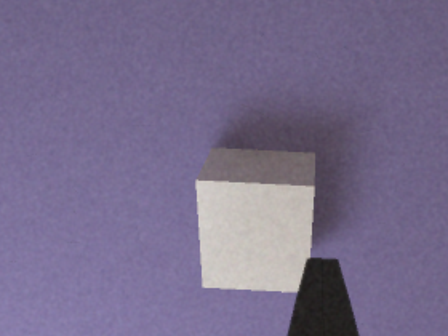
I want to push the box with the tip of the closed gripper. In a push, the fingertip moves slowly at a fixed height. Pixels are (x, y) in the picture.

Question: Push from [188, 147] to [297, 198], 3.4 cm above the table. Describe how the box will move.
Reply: It slides, and turns clockwise by about 15° (seen from above).
